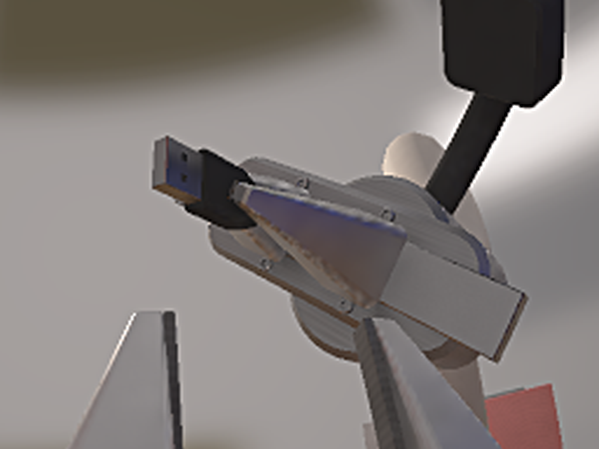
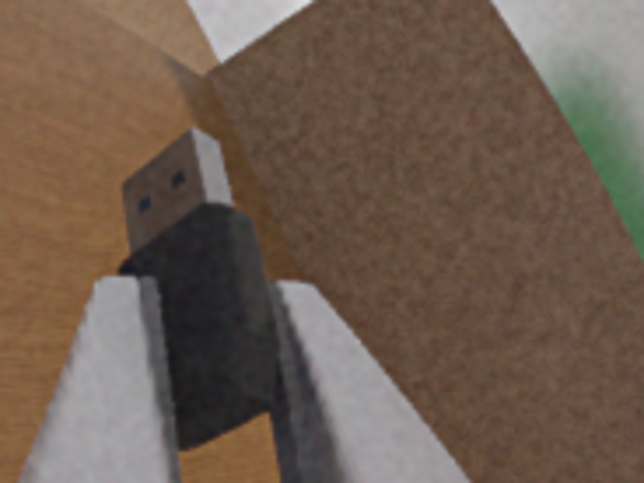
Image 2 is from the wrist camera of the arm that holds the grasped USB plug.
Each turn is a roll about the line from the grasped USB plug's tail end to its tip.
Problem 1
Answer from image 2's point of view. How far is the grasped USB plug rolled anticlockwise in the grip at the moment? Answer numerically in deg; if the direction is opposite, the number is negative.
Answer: -31
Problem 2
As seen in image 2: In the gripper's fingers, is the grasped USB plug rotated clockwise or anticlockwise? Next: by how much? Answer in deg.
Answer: Clockwise, 31°
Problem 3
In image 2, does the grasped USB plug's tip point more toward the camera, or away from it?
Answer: Away
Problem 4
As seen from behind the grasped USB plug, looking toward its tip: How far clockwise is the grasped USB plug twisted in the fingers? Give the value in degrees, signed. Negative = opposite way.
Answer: 31
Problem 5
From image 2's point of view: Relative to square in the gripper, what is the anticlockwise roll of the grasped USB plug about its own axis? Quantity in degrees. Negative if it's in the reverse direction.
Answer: -31
